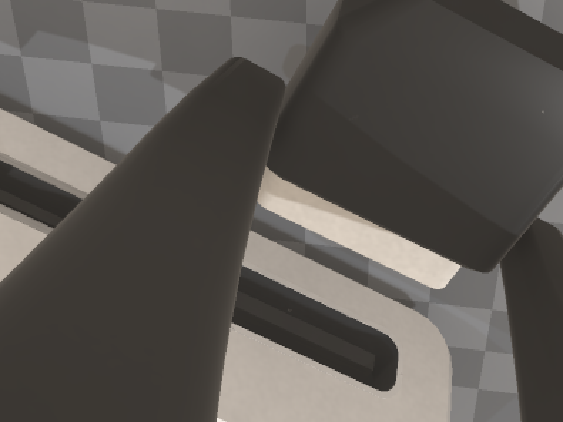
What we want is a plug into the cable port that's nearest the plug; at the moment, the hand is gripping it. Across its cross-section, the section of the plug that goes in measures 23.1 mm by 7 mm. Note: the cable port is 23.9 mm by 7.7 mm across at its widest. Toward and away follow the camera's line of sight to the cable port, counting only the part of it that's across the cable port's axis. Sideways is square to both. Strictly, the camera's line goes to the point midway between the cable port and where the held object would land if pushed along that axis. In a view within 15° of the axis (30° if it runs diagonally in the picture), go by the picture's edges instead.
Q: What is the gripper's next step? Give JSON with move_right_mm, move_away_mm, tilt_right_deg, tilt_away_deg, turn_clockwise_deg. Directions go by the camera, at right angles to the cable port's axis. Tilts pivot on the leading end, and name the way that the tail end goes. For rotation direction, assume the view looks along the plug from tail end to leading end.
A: {"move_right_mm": 3.3, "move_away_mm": 0.4, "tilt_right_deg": 3, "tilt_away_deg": -3, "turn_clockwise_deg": -1}
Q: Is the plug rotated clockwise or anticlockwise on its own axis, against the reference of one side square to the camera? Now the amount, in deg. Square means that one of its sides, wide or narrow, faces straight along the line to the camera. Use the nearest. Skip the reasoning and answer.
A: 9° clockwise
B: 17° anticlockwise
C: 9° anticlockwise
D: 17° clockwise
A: B
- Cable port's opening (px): [309, 327]
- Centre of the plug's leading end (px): [352, 227]
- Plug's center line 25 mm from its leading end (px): [476, 53]
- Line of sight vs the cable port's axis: 42°
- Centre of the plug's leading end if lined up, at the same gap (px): [378, 246]
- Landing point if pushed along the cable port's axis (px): [285, 309]
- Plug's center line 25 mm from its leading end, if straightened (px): [483, 68]
